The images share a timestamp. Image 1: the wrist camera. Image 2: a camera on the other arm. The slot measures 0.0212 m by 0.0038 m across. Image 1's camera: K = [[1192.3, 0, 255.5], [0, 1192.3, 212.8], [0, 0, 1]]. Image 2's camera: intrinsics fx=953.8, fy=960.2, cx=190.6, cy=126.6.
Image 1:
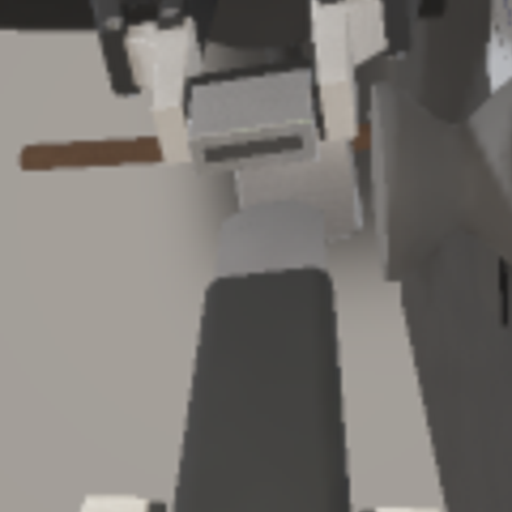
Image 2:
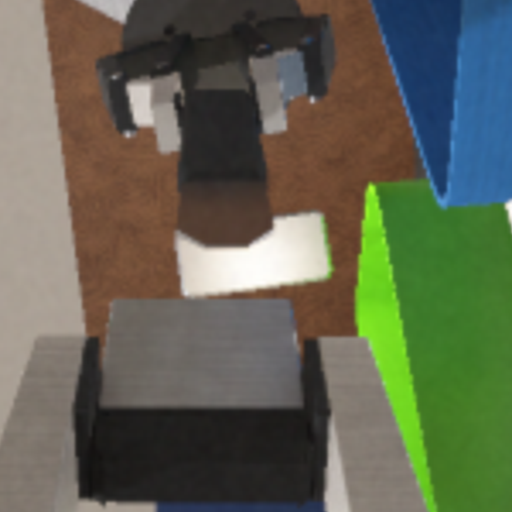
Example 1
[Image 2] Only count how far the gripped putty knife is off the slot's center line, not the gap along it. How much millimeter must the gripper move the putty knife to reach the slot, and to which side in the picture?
4.5 mm to the left
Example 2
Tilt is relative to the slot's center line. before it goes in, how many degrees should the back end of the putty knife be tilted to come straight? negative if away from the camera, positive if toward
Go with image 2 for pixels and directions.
+10°
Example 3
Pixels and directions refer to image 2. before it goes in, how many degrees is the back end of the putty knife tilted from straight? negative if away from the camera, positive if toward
-10°
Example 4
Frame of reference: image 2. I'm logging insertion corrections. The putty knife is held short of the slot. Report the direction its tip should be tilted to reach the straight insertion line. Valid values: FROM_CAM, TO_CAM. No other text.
FROM_CAM
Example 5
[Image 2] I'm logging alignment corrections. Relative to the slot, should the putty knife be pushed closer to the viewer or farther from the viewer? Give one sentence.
It should be pushed closer to the viewer.
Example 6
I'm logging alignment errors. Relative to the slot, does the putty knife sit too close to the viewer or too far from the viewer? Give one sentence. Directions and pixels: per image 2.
It sits too far from the viewer.
